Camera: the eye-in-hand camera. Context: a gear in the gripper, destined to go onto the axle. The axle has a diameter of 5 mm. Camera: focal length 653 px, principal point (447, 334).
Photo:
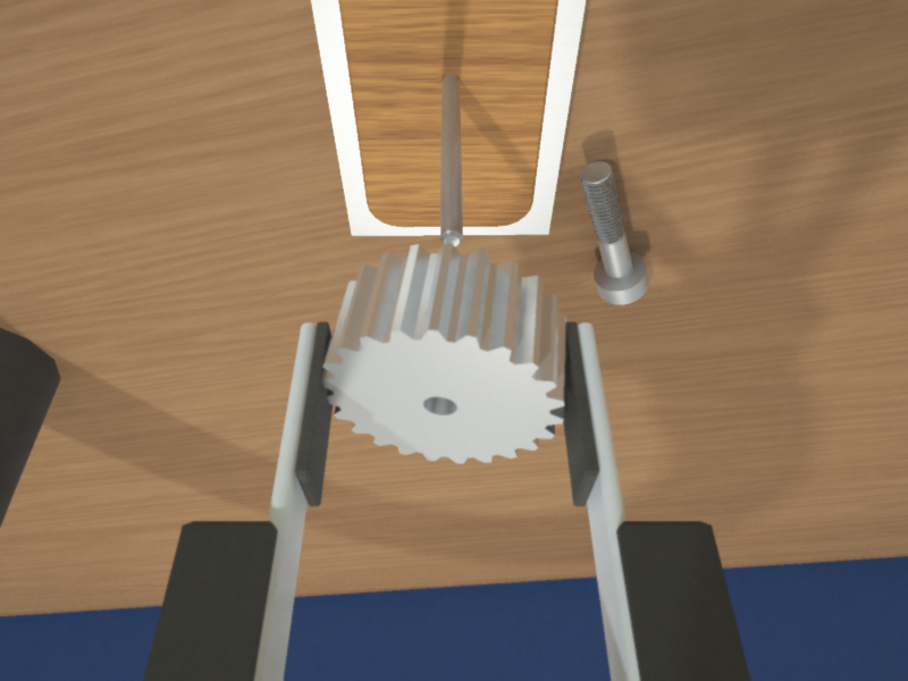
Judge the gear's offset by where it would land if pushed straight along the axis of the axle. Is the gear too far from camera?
No
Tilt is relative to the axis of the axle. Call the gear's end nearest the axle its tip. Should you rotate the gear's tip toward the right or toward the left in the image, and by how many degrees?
Toward the left, 7°
